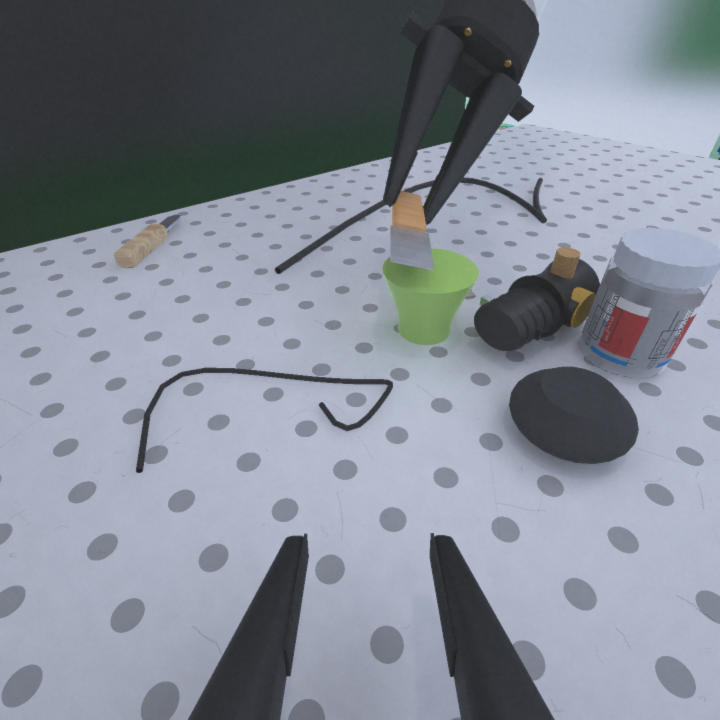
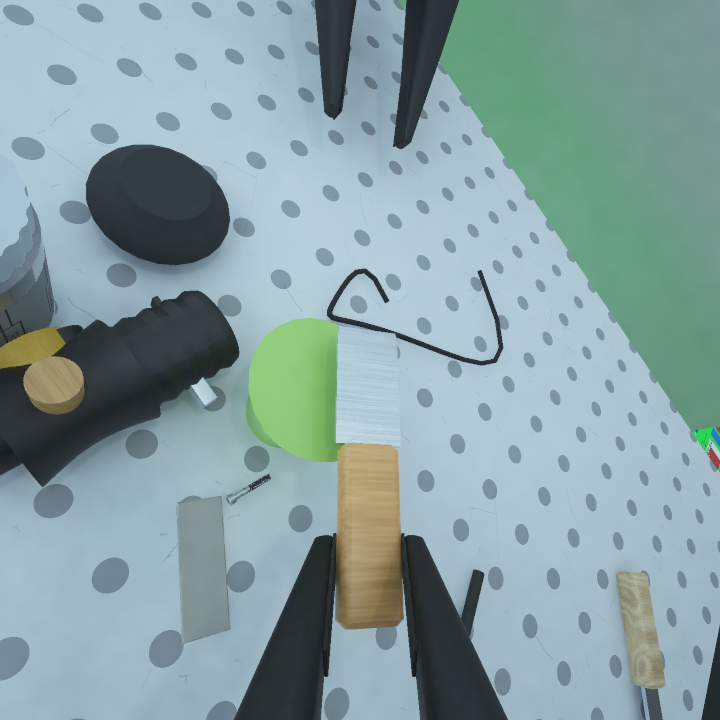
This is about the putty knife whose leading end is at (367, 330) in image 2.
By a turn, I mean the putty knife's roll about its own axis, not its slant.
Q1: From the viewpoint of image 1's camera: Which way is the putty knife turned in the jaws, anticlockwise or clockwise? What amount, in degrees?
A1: Anticlockwise, 19°

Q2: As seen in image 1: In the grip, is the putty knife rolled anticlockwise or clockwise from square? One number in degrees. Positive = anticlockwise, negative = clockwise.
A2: 19

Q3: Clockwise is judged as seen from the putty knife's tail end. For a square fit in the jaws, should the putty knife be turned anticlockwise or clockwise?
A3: Anticlockwise
